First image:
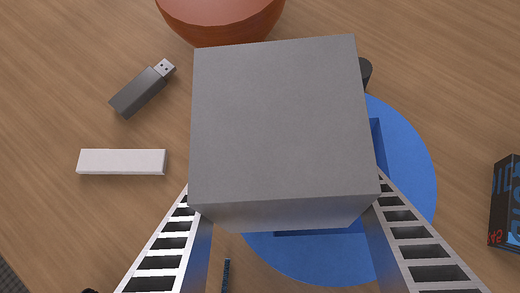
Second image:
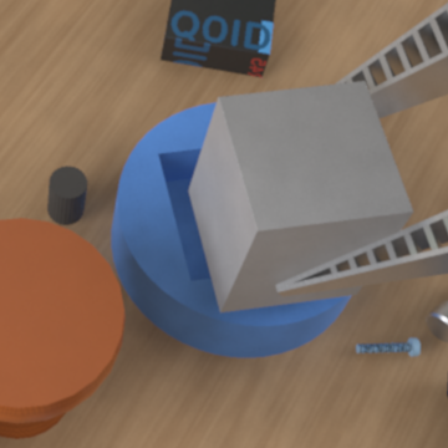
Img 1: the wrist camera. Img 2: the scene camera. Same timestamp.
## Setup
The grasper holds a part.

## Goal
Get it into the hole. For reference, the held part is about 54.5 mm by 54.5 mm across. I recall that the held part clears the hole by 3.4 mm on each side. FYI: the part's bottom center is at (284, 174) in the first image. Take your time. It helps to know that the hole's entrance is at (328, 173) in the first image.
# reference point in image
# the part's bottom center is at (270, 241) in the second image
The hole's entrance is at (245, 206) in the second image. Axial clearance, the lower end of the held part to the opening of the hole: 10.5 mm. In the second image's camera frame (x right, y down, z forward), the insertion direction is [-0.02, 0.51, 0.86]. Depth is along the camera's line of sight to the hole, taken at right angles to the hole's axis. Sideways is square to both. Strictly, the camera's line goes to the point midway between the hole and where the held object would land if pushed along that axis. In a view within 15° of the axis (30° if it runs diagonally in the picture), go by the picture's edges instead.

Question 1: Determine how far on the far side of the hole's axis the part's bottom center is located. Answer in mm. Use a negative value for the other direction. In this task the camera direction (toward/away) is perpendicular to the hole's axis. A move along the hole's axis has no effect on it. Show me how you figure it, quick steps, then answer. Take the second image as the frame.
The second image: bottom at (270, 241), hole at (245, 206)
The first image: bottom at (284, 174), hole at (328, 173)
Let g be the gap along the axis, d the offset away from the second image's camera, and s the offset to the right in the second image
s ≈ 14.4 mm
In the second image it looks -10.0 mm out along the axis: 0.54 g + 0.84 d - 0.02 s = -10.0
In the first image it looks -20.1 mm across the axis (right is positive): 0.99 d - 0.15 s = -20.1
Solving: g = 10.2 mm, d = -18.1 mm
Answer: -18.1

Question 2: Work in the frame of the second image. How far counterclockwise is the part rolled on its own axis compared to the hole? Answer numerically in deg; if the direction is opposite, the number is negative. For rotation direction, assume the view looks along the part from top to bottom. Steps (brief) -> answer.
Across its bottom, its midline runs from (203, 250) to (336, 233)
Matched to the hole, that would run from (203, 250) to (336, 233)
So it's rolled about 0°
Answer: 0

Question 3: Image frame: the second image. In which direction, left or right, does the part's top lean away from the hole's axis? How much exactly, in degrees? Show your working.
Bottom at (270, 241)
50 mm back along its center line: (301, 177)
If it were straight, that would be at (299, 174)
The difference has a component of 3.1 px right
At about 2.85 px/mm, that's 3.1 / 2.85 = 1.1 mm
Its top leans asin(1.1 / 50) = 1° that way, so its bottom points left
Answer: Right, 1°
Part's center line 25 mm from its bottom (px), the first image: (282, 157)
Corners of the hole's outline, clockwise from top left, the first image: (267, 124), (378, 117), (400, 231), (273, 236)
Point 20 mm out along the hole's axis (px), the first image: (333, 160)
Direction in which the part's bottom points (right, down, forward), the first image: [0.10, 0.36, 0.93]
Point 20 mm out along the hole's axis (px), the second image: (255, 180)
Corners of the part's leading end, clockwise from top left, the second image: (188, 190), (317, 175), (356, 295), (220, 312)
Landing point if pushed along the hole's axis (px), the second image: (265, 254)
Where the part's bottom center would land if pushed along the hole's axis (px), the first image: (284, 180)
